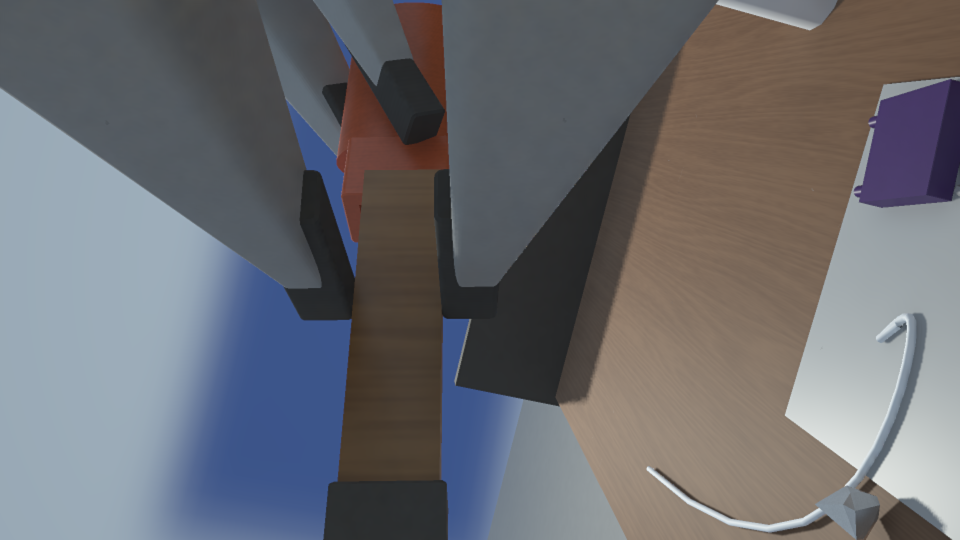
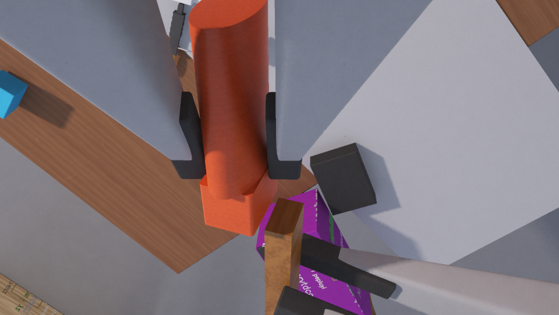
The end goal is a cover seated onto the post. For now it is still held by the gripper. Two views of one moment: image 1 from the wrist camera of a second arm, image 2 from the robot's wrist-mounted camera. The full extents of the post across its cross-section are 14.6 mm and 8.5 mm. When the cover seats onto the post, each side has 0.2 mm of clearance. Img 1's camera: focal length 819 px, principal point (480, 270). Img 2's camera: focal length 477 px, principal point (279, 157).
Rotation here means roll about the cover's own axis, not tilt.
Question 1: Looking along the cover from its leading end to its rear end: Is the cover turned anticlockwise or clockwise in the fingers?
Anticlockwise

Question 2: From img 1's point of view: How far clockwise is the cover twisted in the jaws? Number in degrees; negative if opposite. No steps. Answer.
-19

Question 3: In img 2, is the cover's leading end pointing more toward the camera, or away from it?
Away
